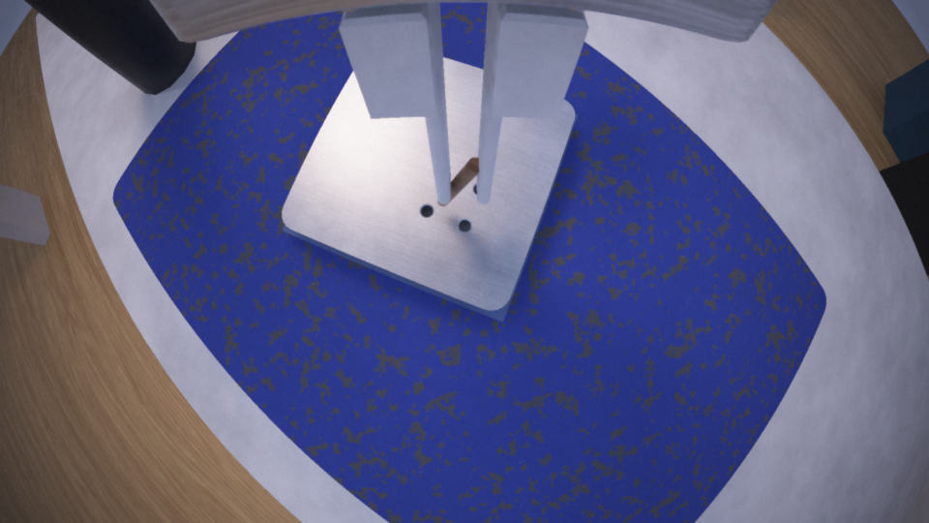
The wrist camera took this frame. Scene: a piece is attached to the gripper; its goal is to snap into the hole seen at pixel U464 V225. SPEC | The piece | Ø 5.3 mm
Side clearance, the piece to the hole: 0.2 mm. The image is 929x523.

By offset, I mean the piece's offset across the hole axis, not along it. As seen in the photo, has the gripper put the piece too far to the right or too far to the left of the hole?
It has put it too far to the left.

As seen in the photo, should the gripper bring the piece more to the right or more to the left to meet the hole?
It should bring it more to the right.

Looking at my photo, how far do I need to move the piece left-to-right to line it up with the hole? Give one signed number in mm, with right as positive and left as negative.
+9.6 mm

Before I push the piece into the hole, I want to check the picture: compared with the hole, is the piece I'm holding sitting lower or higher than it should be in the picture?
higher

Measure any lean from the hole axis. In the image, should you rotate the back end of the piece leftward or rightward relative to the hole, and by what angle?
Leftward, 16°

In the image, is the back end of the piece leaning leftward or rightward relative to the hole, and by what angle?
Rightward, 16°

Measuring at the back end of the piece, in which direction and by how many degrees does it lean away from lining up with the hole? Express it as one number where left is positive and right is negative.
-16°
